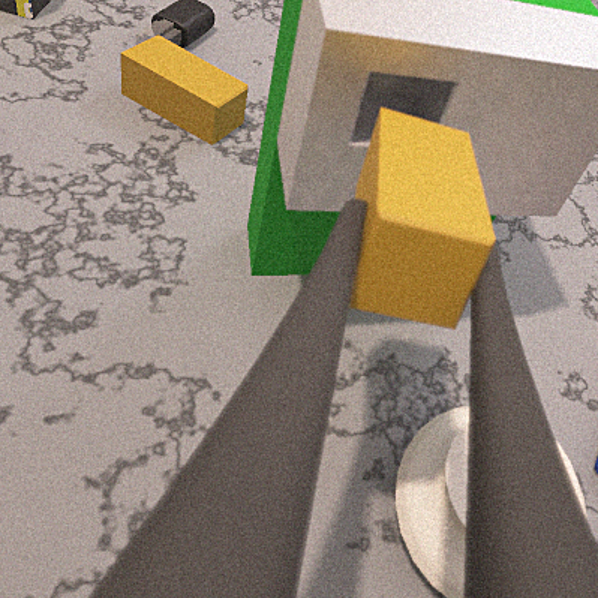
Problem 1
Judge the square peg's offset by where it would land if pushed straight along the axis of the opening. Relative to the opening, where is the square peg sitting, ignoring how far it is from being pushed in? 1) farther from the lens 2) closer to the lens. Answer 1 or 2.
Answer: 1
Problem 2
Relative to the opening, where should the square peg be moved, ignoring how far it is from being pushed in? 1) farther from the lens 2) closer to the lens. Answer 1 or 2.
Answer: 2
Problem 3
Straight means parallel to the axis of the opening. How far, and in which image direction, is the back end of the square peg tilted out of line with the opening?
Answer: 6° to the left
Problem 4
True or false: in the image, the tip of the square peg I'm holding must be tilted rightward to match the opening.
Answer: False
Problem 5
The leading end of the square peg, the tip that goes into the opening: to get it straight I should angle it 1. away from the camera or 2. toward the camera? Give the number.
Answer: 2
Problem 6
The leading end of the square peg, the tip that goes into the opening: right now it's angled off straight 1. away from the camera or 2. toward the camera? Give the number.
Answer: 1
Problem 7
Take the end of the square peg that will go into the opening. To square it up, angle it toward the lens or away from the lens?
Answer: Toward the lens
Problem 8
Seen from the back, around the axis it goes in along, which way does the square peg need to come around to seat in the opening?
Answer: Counterclockwise
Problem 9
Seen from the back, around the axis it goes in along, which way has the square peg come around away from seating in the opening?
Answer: Clockwise
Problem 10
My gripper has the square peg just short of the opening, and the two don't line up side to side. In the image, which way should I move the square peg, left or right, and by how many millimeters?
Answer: Right, 1.2 mm
